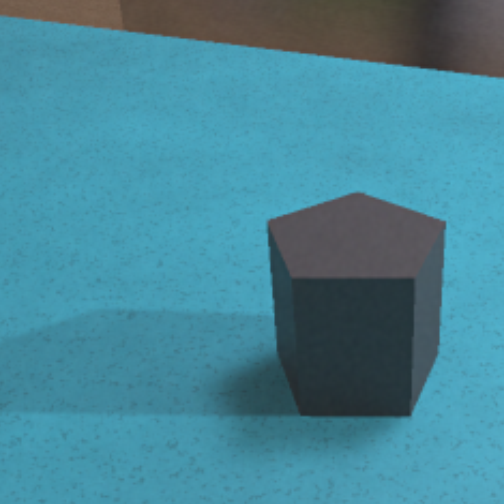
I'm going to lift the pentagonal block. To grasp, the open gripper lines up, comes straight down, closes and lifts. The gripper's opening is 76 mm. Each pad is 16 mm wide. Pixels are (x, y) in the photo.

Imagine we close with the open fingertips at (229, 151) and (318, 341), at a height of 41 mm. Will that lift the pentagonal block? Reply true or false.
false
